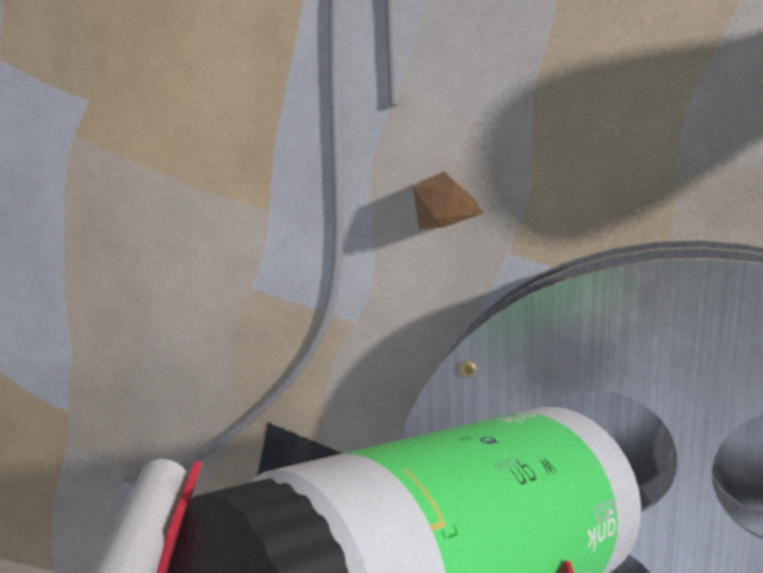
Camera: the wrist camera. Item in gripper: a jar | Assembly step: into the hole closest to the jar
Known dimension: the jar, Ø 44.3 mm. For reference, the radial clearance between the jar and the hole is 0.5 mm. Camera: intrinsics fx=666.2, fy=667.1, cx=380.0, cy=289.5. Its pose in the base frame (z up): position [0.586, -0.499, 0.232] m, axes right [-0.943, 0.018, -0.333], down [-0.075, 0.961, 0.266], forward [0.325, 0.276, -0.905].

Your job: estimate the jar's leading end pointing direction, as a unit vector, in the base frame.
[-0.46, 0.20, -0.87]
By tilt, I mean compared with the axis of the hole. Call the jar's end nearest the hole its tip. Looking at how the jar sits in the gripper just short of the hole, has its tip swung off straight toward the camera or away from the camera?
Its tip has swung 12° away from the camera.
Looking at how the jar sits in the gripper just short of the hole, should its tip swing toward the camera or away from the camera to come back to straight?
Its tip should swing 12° toward the camera.
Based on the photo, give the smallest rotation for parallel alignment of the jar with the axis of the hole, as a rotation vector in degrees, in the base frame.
[-12, -27, 0]
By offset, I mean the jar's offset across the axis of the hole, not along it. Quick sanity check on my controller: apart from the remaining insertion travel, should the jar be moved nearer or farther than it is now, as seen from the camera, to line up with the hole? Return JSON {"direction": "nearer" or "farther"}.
{"direction": "farther"}
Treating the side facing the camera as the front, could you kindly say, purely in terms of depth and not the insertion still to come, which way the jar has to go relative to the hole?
Toward the back
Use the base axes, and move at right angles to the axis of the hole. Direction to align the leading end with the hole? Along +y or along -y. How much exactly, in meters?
0.011 m +y
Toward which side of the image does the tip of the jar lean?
Right
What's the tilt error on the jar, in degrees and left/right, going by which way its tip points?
28° right
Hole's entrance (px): [600, 455]
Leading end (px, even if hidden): [563, 489]
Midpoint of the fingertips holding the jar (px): [372, 552]
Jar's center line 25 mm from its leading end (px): [508, 511]
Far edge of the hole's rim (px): [593, 516]
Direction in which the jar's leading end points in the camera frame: [0.72, -0.01, 0.69]
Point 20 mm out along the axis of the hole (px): [598, 489]
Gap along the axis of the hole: 0.041 m
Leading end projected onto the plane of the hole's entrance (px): [574, 421]
